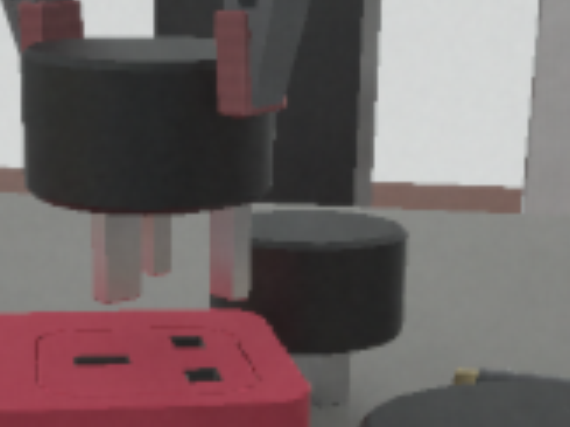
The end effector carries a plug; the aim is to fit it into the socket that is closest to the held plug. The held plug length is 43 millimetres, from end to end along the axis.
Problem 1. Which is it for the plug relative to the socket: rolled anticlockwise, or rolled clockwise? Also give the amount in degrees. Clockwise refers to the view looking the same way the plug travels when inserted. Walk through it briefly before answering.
Across its leading end, its midline runs from [99, 303] to [197, 282]
Matched to the socket, that would run from [86, 293] to [212, 291]
So it's rolled about 34° anticlockwise
Answer: anticlockwise, 34°
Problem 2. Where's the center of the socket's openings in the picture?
[143, 359]
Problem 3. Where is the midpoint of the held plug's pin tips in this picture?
[149, 292]
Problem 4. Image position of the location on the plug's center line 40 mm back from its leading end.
[149, 66]
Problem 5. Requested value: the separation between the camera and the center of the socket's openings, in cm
25.1 cm
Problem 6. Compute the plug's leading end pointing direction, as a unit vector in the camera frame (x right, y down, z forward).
[-0.03, 0.93, 0.38]
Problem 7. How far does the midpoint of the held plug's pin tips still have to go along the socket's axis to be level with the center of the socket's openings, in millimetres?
11.4 mm
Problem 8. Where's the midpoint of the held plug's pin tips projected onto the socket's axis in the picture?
[142, 298]
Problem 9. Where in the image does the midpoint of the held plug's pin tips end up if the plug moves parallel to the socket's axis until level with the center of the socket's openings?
[150, 352]
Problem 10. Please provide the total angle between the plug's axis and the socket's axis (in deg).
2°
